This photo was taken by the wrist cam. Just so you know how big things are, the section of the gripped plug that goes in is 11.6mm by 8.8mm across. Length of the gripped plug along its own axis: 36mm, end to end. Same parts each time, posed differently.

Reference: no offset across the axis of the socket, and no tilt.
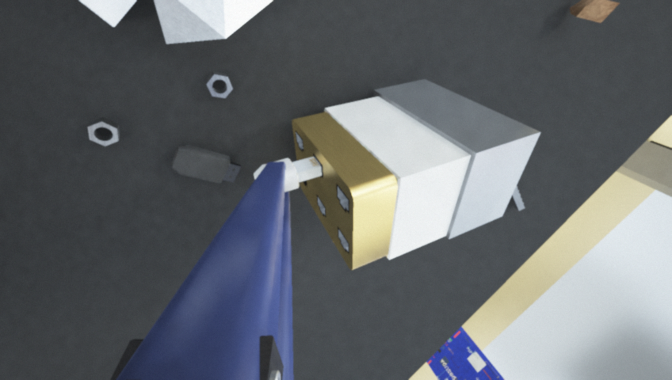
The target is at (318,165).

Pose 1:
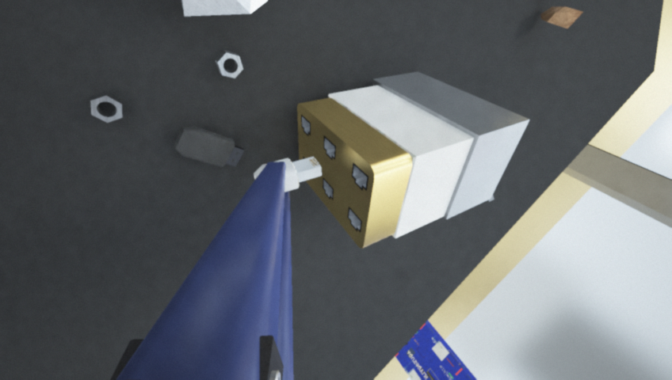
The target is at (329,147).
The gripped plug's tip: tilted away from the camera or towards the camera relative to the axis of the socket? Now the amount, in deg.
6° towards

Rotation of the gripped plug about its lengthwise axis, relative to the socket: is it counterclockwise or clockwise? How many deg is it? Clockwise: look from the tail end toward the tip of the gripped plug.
2° counterclockwise

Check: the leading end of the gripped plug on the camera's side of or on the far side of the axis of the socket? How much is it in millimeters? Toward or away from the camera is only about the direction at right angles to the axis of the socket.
1 mm to the camera's side

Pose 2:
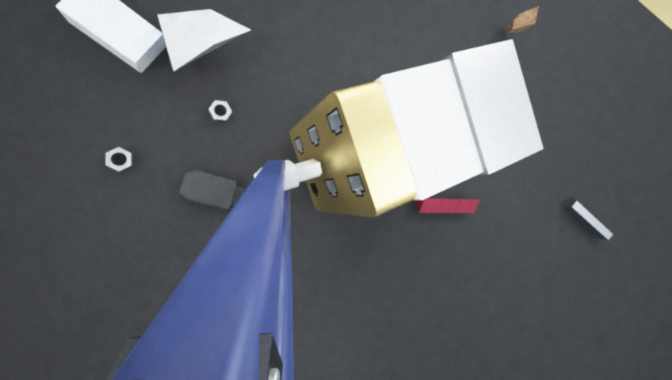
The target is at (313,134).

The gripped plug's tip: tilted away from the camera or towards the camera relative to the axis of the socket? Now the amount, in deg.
4° towards

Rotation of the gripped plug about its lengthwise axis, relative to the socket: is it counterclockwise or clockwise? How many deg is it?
16° clockwise

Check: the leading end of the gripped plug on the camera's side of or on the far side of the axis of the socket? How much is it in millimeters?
0 mm

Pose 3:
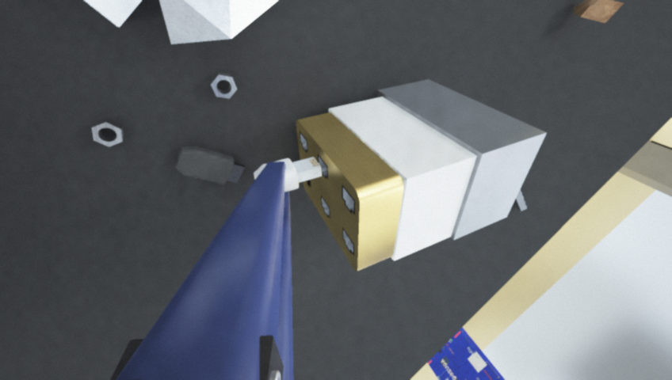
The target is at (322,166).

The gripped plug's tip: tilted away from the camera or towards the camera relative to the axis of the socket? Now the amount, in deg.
0°

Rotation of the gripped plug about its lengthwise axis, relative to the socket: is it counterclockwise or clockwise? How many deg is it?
0°

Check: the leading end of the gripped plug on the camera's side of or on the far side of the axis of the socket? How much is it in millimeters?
1 mm to the far side

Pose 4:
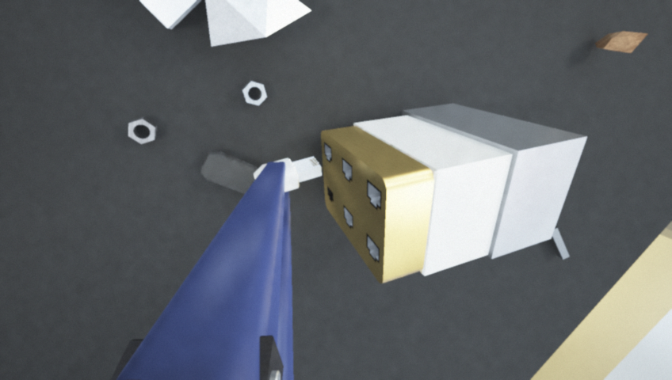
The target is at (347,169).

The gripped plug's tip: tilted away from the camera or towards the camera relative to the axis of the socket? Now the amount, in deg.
1° away

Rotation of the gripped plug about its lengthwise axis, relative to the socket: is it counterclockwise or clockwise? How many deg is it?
11° clockwise

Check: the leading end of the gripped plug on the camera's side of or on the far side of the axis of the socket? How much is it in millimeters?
10 mm to the far side

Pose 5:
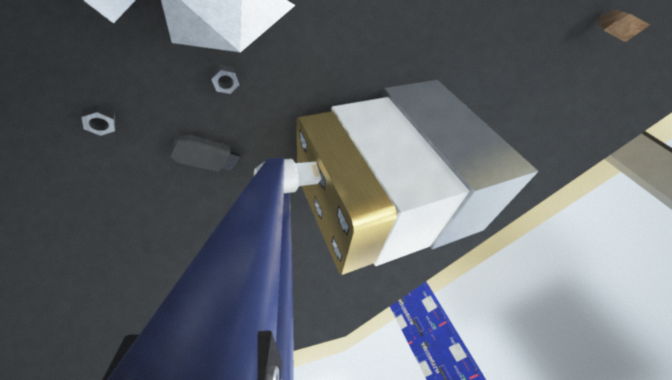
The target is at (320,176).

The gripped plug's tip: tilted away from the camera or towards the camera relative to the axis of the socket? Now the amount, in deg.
8° away

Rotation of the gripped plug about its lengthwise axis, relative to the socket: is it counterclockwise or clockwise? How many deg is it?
18° clockwise

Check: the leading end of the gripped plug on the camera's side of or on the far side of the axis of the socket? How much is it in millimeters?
2 mm to the far side

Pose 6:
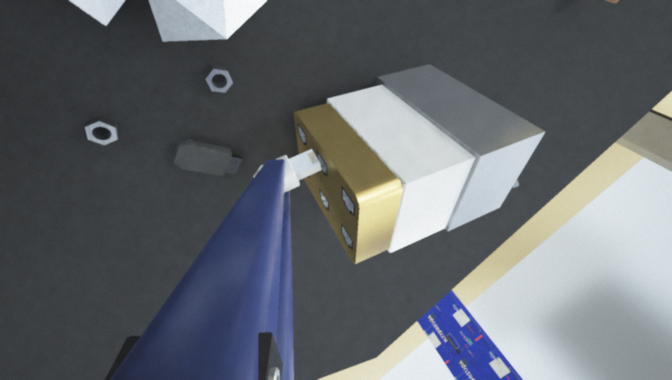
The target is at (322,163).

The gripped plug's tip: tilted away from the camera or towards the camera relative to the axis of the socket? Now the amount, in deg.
7° towards

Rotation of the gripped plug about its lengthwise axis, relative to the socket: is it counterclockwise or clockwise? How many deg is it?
13° clockwise

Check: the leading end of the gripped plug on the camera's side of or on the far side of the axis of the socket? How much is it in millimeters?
3 mm to the camera's side

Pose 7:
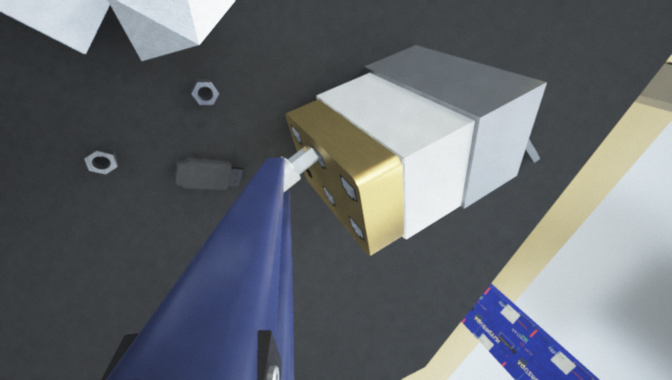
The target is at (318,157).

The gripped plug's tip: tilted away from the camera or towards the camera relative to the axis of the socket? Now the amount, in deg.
3° towards

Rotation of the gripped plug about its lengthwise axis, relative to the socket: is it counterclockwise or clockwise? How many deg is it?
22° counterclockwise
